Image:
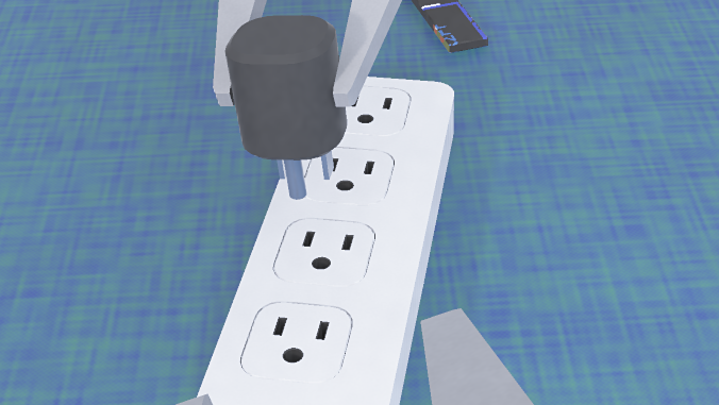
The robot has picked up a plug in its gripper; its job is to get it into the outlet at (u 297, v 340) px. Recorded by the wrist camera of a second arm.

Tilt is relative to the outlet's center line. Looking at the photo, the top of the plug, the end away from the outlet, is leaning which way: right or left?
left

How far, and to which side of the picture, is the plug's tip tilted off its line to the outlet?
3° to the right

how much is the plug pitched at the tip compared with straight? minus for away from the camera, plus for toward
+5°

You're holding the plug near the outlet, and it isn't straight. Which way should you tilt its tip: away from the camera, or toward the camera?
away

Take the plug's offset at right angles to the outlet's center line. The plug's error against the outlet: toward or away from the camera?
Away

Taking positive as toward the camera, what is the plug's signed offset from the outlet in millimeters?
-17 mm

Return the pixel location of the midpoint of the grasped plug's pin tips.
[303, 184]

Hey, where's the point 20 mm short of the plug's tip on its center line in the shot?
[293, 122]

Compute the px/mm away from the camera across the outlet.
2.4

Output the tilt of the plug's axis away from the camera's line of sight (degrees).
57

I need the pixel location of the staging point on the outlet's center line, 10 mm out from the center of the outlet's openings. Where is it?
[295, 315]

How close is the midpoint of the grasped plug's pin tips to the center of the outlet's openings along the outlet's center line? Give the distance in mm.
43 mm

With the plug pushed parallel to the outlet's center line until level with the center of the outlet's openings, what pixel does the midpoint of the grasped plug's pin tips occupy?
[312, 298]
